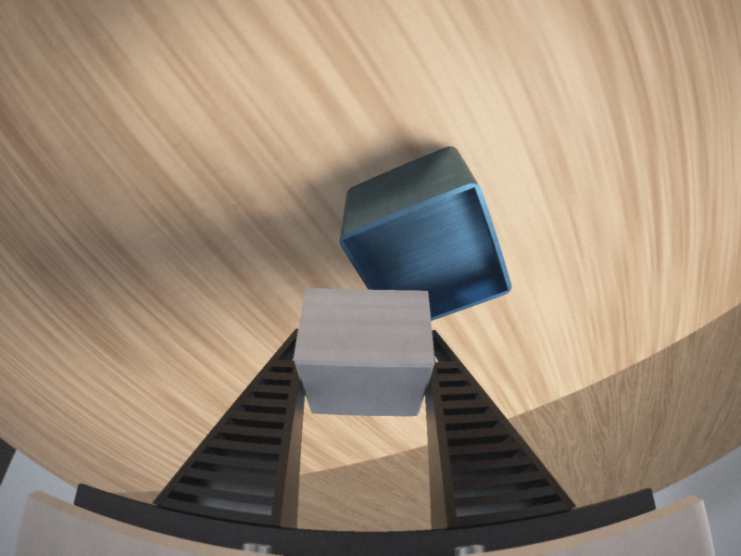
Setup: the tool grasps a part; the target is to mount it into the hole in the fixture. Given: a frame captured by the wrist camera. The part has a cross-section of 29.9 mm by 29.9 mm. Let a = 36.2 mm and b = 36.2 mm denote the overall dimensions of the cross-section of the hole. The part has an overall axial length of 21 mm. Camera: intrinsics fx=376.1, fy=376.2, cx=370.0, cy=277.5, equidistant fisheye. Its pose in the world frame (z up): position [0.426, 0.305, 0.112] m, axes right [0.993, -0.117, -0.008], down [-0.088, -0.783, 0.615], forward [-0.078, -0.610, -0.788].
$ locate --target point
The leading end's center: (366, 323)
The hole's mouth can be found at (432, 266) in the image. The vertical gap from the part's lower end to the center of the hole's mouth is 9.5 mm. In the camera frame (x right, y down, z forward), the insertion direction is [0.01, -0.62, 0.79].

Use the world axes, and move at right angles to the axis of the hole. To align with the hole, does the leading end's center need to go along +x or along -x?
+x

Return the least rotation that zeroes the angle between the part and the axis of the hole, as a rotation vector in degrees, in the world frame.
[-9, 2, 0]

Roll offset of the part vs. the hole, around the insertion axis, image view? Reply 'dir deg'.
cw 27

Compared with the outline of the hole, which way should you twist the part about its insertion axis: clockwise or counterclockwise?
Twist it counterclockwise.
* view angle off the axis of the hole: 37°
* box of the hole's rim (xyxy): [342, 186, 508, 328]

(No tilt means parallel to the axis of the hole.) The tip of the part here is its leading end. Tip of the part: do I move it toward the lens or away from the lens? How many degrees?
Away from the lens, 9°
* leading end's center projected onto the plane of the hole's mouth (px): (366, 300)
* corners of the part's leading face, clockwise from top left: (308, 288), (424, 290), (413, 351), (319, 349)

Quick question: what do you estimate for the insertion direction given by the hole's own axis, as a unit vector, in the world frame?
[0.00, 0.00, -1.00]

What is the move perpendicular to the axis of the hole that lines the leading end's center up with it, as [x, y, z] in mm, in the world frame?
[19.3, 10.2, 0.0]

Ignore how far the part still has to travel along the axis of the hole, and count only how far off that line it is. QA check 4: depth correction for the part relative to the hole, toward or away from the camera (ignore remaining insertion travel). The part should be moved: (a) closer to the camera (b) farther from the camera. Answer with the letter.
a

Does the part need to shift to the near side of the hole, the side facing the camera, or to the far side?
near
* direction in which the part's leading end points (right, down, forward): [0.02, -0.74, 0.67]

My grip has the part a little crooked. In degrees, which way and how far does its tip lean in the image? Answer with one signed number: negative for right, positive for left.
-2°

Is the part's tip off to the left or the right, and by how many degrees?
The right, 2°

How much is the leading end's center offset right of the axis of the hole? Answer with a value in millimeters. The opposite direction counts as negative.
-19.2

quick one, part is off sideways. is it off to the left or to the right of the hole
to the left
